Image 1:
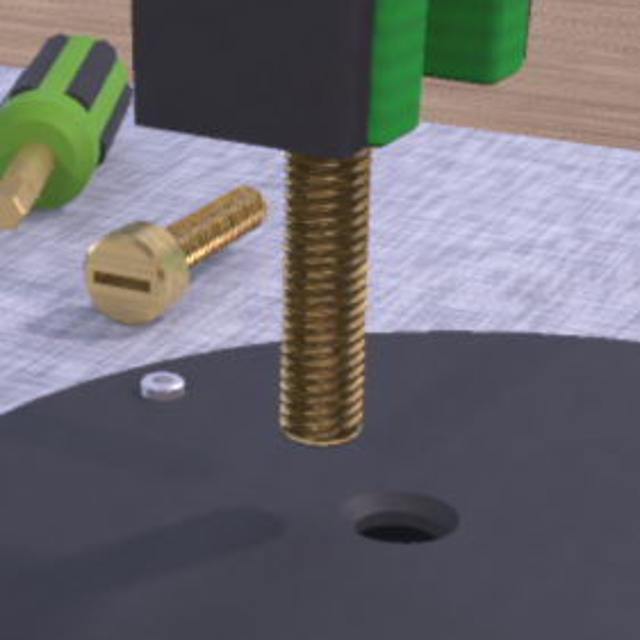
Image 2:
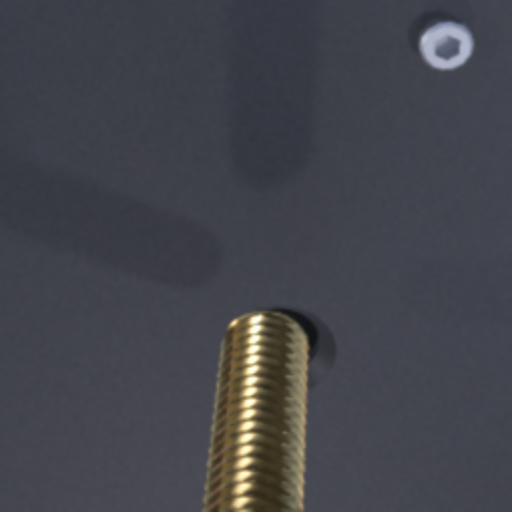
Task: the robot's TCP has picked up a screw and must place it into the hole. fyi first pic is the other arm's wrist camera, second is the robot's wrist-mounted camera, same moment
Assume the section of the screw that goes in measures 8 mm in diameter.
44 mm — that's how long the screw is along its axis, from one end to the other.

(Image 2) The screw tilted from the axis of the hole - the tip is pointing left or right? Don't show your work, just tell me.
right

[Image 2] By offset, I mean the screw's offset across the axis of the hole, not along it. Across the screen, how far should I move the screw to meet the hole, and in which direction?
1.3 mm to the right

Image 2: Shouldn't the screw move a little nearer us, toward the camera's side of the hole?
No

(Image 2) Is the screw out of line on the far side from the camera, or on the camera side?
On the camera side, 8.0 mm.
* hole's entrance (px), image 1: (398, 516)
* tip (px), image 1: (320, 429)
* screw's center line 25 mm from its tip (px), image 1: (327, 184)
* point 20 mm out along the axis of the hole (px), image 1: (411, 321)
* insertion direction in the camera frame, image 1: [0.01, 0.91, 0.41]
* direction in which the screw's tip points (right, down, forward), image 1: [0.03, 0.88, 0.48]
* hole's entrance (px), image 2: (278, 352)
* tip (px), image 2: (265, 341)
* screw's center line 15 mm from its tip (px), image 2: (256, 468)
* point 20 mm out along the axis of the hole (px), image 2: (286, 510)
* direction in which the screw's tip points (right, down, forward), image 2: [0.05, -0.40, 0.91]
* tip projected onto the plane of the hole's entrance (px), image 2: (263, 287)
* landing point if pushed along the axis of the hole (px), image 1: (317, 503)
